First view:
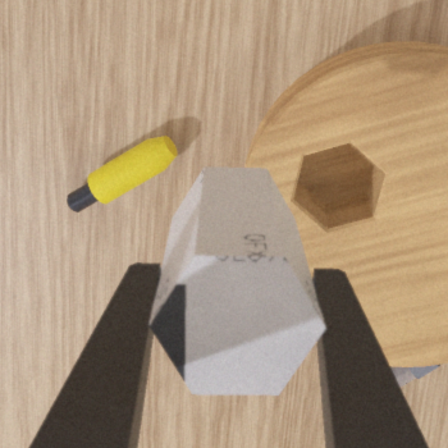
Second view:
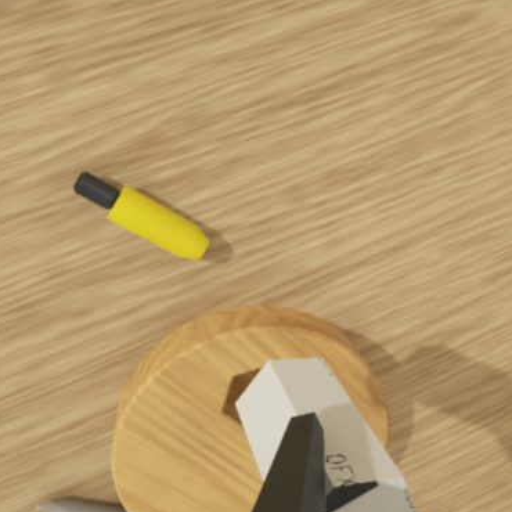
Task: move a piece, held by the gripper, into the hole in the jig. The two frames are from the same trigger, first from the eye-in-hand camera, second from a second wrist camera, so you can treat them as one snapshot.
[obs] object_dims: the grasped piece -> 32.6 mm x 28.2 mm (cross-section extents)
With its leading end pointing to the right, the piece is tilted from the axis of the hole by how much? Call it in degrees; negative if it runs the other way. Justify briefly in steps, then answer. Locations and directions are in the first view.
Leading end at (234, 218)
30 mm back along its center line: (236, 274)
If it were straight, that would be at (221, 279)
The difference has a component of 15.0 px to the right
At about 4.59 px/mm, that's 15.0 / 4.59 = 3.3 mm
Its back end leans asin(3.3 / 30) = 6° that way, so its leading end points to the left
Final answer: -6
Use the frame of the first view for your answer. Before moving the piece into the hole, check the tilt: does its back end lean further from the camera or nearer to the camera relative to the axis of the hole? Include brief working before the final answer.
If it were straight, the piece would be seen about 26° from end-on
It's seen about 23° from end-on
Its back end leans 26 - 23 = 3° nearer to the camera, so its leading end points further from the camera
Final answer: nearer
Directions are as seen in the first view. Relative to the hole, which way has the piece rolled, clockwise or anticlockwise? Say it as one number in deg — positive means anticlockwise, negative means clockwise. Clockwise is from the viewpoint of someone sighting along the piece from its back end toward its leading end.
-20
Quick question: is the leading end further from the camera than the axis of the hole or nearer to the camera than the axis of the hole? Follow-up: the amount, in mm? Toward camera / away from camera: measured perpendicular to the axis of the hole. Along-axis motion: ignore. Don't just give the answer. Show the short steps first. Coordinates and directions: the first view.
The first view: leading end at (234, 218), hole at (339, 187)
The second view: leading end at (289, 399), hole at (262, 400)
Let g be the gap along the axis, d the offset away from the first view's camera, and s the offset to the right in the first view
s ≈ -31.8 mm
In the first view it looks 3.5 mm out along the axis: 0.39 g + 0.9 d + 0.17 s = 3.5
In the second view it looks 2.3 mm out along the axis: 0.55 g + 0.17 d + 0.82 s = 2.3
Solving: g = 56.0 mm, d = -14.4 mm
Final answer: 14.4 mm nearer
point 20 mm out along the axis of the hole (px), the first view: (343, 211)
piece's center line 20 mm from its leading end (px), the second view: (311, 442)
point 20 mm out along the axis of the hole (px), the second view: (271, 427)
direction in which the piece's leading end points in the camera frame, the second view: [-0.37, -0.45, 0.81]
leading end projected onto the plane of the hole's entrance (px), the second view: (258, 324)
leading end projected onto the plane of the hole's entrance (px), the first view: (249, 148)
